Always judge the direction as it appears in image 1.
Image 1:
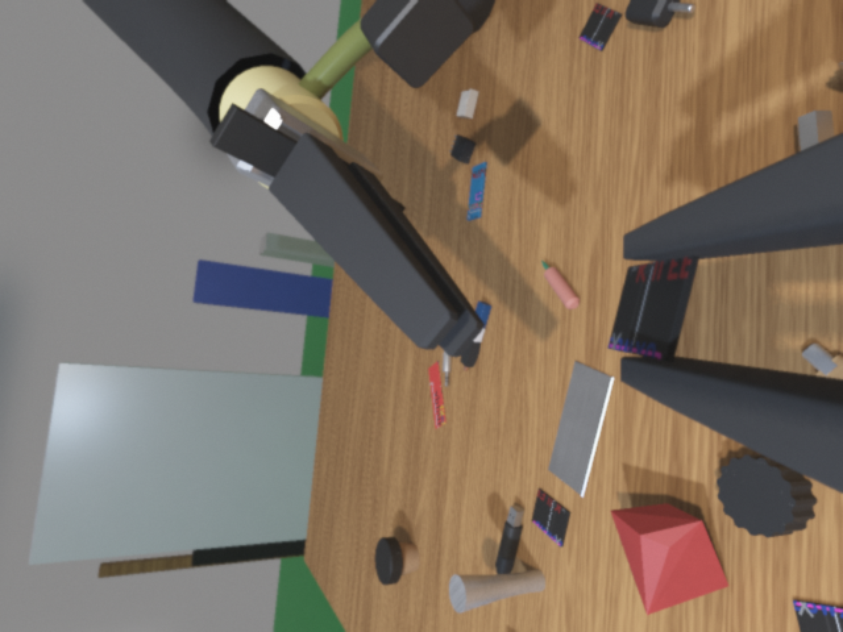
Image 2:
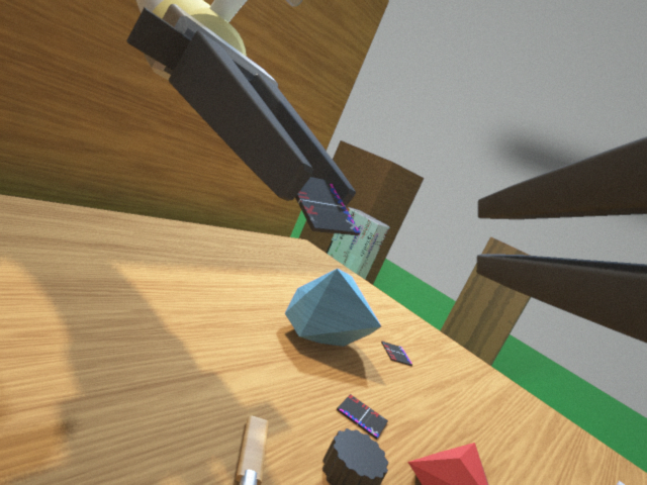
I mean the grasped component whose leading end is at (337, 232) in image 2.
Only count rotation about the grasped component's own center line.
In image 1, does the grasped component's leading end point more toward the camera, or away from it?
away
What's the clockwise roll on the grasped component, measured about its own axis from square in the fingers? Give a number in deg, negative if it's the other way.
13
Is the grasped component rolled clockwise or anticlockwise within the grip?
clockwise
